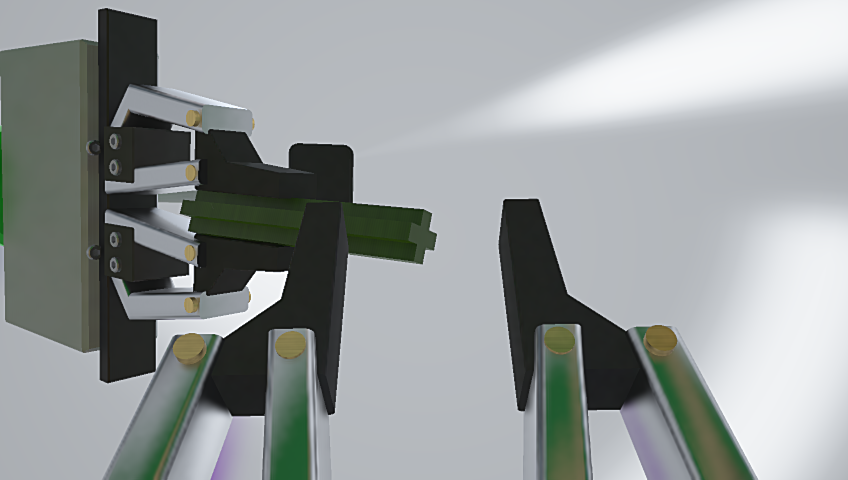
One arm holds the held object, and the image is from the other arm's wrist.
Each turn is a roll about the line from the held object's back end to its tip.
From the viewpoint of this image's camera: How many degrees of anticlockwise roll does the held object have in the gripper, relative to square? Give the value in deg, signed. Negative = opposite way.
-16
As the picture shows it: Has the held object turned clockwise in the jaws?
Yes
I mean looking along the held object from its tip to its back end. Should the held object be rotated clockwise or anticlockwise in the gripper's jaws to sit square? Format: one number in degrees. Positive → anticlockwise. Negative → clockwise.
16
